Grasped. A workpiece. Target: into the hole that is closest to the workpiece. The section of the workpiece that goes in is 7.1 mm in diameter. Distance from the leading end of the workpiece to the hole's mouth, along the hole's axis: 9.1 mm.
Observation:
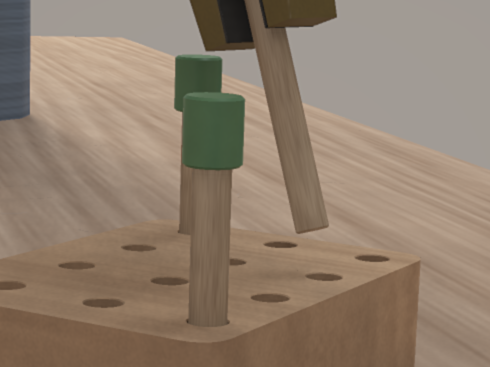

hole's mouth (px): (324, 276)
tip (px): (312, 230)
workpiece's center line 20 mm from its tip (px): (292, 136)
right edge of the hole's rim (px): (342, 277)
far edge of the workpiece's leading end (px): (313, 231)
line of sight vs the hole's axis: 77°
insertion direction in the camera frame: [-0.04, 0.98, 0.20]
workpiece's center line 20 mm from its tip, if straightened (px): (316, 134)
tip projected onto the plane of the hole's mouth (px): (311, 273)
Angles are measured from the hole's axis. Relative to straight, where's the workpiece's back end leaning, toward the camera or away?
It's leaning away from the camera.
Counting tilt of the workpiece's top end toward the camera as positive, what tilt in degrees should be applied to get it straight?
13°
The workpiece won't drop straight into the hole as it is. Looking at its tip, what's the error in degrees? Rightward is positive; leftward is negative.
+15°
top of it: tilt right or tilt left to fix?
right
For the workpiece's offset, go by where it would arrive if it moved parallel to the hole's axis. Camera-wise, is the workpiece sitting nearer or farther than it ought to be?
farther
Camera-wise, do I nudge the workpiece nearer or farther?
nearer
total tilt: 20°
